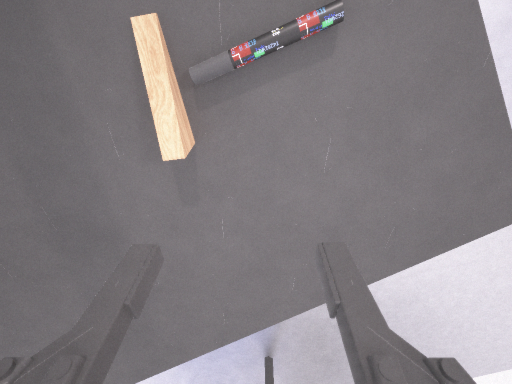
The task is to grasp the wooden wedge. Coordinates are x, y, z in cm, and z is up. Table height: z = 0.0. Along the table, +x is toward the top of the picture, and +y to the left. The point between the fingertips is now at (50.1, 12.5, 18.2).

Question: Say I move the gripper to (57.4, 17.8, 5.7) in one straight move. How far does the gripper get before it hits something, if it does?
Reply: All the way

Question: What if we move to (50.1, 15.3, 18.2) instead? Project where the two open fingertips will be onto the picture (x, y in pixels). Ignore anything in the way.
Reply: (95, 251) and (247, 250)

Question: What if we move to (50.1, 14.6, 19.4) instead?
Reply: (95, 276) and (266, 275)
